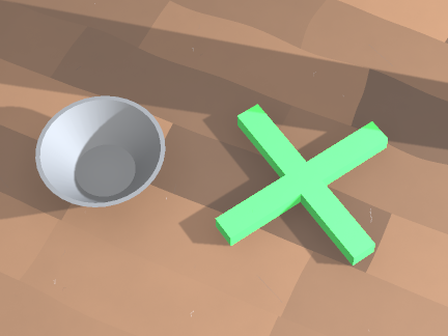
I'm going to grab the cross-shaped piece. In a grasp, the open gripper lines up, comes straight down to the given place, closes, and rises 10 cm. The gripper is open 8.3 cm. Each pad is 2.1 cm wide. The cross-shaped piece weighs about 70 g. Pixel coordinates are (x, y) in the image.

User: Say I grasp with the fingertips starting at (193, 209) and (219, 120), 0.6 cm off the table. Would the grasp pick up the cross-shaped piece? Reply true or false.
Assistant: false
